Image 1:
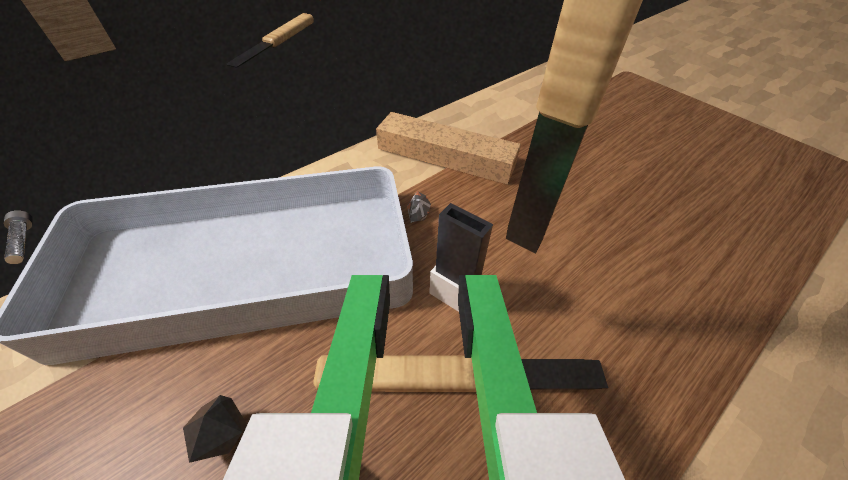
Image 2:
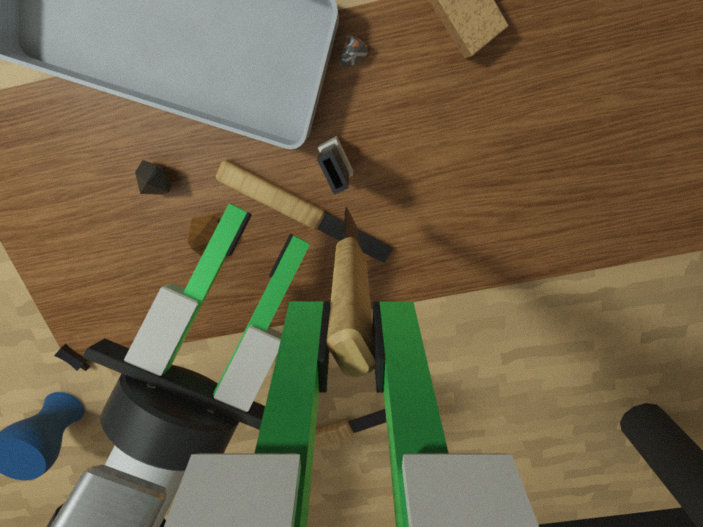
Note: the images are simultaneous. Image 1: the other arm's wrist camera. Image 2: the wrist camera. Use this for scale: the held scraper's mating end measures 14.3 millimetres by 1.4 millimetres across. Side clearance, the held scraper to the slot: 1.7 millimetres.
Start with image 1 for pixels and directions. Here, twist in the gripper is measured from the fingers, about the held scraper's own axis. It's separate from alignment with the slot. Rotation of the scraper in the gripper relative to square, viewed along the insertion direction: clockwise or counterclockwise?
Counterclockwise
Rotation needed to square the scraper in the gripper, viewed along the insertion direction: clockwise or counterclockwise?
Clockwise
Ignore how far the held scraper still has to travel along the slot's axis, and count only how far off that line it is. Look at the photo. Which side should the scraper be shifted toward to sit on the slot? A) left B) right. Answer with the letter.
A
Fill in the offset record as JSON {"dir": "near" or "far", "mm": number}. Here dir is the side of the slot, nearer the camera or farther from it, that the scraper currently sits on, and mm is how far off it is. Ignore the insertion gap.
{"dir": "near", "mm": 10.3}
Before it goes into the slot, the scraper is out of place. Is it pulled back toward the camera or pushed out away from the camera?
Pulled back
